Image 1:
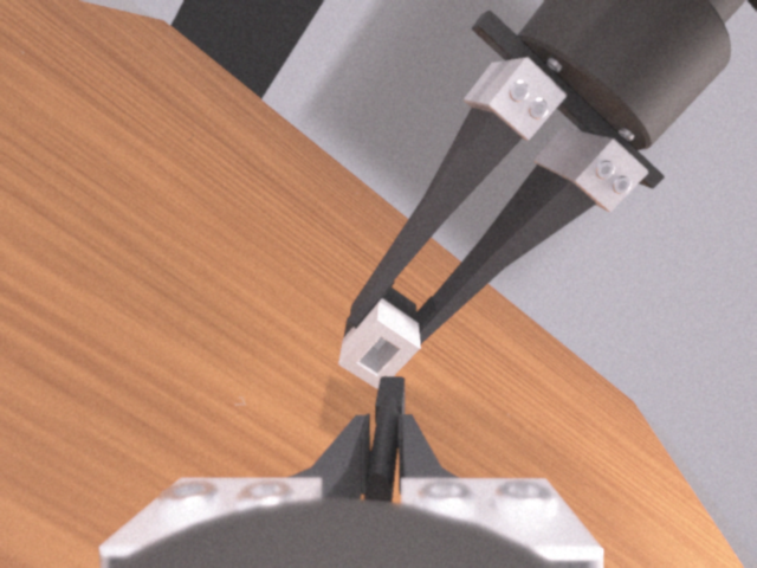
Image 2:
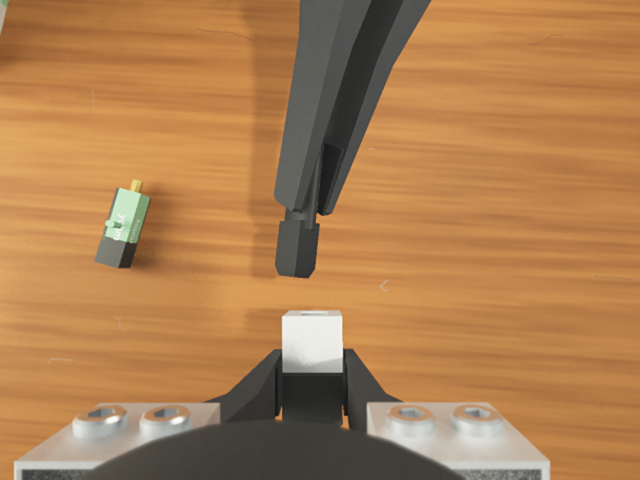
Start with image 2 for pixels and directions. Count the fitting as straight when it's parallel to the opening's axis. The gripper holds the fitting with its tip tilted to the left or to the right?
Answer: The tip is tilted to the left.
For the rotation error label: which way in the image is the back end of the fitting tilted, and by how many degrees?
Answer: Right, 6°
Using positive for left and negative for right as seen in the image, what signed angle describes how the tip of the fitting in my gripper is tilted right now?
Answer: 6°
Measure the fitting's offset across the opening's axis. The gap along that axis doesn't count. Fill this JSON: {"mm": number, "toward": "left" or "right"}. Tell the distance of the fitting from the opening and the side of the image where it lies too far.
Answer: {"mm": 7, "toward": "left"}
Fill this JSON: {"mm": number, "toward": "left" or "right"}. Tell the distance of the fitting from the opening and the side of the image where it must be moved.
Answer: {"mm": 7, "toward": "right"}
